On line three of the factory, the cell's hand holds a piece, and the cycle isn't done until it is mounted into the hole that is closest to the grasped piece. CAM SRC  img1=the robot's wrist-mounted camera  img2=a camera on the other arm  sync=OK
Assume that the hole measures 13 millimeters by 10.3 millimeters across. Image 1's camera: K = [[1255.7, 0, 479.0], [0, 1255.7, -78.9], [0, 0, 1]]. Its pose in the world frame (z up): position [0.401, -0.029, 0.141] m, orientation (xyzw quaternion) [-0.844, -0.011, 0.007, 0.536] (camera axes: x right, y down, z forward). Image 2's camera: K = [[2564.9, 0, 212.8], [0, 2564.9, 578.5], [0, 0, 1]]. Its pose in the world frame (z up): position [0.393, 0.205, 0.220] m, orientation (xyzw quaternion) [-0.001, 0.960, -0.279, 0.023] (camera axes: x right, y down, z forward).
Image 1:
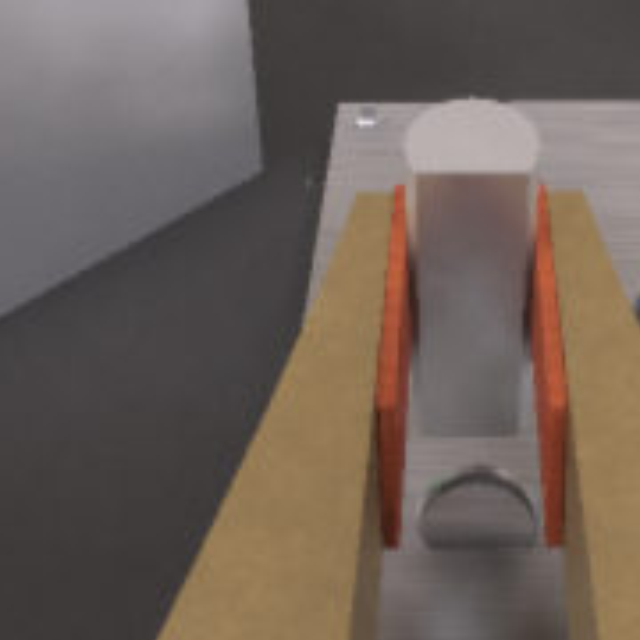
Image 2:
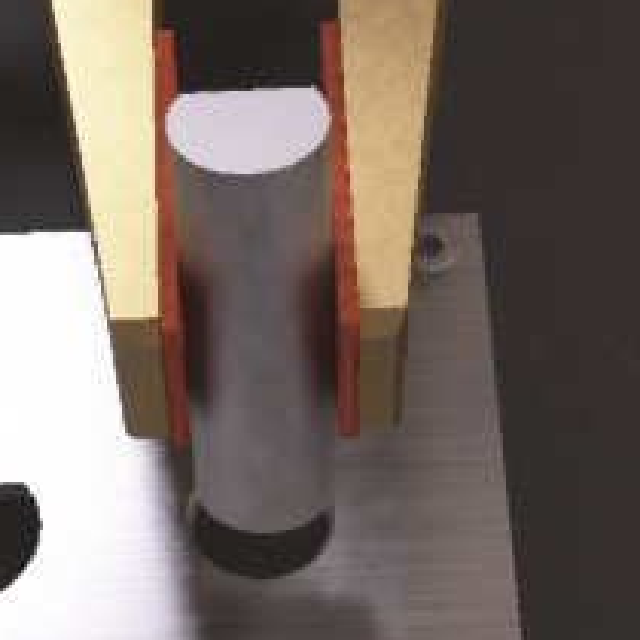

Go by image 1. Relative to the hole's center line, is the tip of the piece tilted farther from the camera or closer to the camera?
farther

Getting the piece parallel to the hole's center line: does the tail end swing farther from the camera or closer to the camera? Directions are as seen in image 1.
farther

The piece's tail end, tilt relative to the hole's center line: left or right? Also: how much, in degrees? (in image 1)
0°

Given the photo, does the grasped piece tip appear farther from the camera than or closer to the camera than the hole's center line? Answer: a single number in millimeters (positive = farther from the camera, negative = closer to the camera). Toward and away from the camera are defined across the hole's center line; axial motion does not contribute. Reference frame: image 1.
4.2

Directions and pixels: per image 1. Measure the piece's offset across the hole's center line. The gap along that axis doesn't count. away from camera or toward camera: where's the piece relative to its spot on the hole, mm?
away from camera, 4.2 mm
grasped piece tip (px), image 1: (470, 407)
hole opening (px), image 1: (478, 515)
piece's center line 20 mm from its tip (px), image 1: (471, 289)
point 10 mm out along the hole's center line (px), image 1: (478, 451)
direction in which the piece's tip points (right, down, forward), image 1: [-0.01, 0.83, 0.56]
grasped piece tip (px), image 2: (267, 480)
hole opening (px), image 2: (260, 517)
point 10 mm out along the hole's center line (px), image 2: (257, 455)
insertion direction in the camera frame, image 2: [0.04, 0.54, 0.84]
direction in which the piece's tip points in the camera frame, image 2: [0.05, 0.66, 0.75]
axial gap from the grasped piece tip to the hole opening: 12.1 mm
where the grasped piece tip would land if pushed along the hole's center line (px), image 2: (270, 554)
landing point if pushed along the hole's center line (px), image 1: (470, 484)

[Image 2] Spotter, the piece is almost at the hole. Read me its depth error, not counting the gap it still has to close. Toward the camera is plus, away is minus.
+4.2 mm

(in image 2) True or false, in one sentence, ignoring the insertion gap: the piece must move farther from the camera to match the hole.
True, it must move farther from the camera.

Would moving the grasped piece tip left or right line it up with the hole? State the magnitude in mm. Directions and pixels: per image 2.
0.8 mm left

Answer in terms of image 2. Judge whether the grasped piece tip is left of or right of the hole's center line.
right
